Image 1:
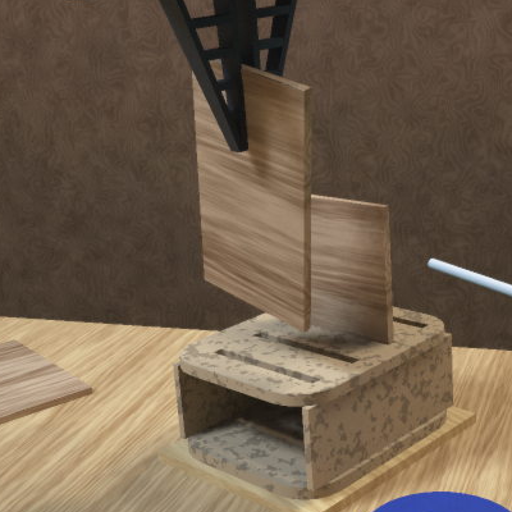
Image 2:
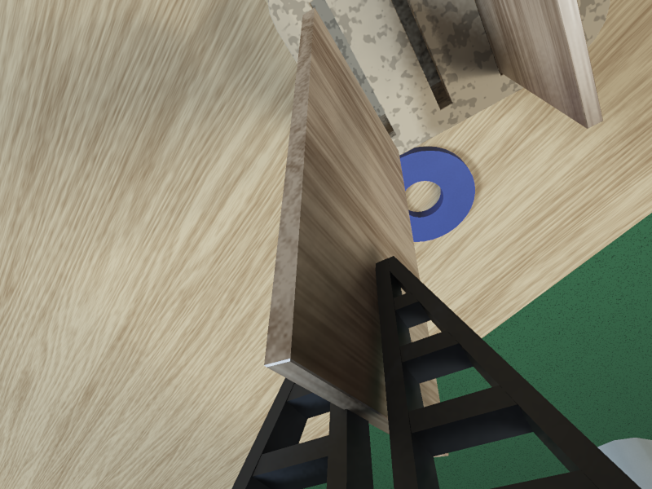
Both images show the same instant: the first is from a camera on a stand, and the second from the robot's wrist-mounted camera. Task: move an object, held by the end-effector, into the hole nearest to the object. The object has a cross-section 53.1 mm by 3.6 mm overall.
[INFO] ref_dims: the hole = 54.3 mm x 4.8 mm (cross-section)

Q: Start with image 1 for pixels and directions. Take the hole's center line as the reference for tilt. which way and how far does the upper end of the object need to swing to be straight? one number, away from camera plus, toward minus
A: +15°

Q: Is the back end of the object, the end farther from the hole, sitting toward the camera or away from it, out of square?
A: Toward the camera

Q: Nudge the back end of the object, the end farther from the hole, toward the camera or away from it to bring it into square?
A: Away from it

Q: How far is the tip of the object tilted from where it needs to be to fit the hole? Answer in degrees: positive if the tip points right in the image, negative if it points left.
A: -2°

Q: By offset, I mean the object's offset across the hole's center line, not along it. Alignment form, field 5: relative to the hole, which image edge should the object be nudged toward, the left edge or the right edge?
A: Right edge

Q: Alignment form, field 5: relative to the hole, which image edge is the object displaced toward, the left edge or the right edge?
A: Left edge
